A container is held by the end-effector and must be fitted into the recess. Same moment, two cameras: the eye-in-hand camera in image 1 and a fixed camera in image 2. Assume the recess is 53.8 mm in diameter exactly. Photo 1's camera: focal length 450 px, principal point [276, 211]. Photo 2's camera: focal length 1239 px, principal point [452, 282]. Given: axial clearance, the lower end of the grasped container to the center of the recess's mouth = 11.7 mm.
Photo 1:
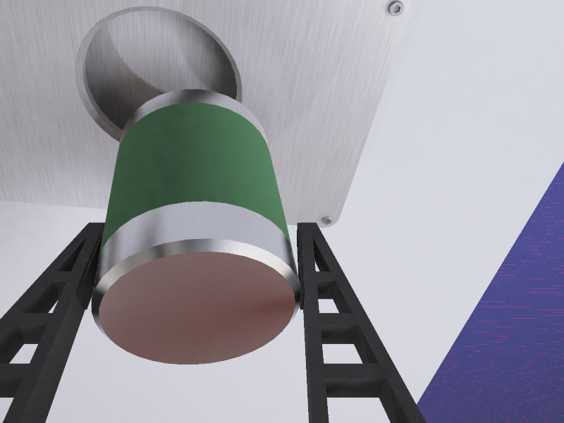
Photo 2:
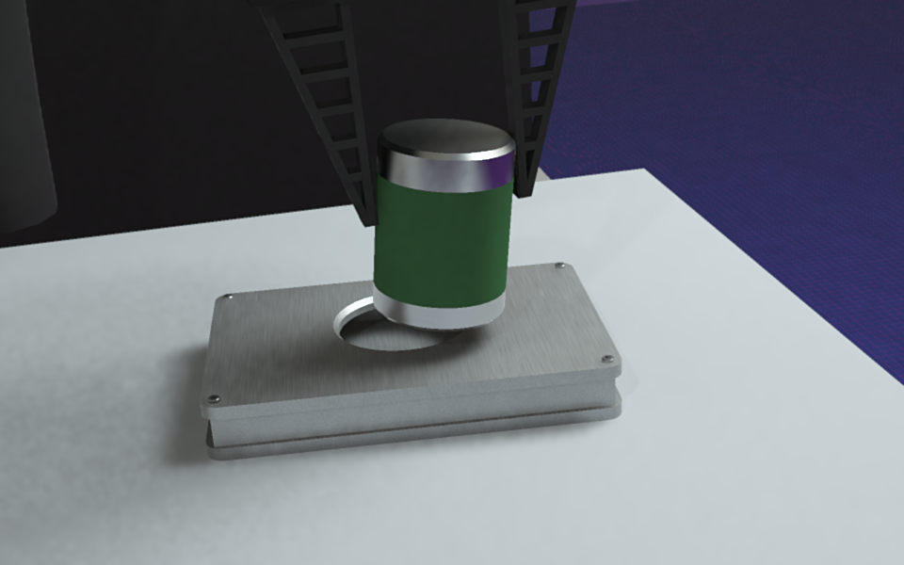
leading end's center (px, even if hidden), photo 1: [195, 152]
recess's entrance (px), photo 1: [160, 90]
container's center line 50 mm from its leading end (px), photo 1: [199, 255]
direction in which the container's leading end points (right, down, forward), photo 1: [-0.15, -0.68, 0.72]
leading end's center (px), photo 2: [438, 306]
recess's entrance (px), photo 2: [402, 319]
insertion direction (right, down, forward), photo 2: [0.06, 0.92, 0.40]
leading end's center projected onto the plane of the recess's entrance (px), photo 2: [440, 332]
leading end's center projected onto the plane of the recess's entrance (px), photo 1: [198, 134]
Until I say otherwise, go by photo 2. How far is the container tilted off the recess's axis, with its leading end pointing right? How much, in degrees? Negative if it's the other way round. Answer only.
-6
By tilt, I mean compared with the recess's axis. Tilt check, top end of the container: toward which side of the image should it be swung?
Left
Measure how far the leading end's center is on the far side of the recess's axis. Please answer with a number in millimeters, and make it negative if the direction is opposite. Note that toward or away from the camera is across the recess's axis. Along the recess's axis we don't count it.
-16
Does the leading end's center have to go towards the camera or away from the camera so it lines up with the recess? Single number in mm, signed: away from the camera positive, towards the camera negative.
16
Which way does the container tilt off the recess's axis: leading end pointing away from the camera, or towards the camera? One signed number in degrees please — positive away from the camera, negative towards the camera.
-1
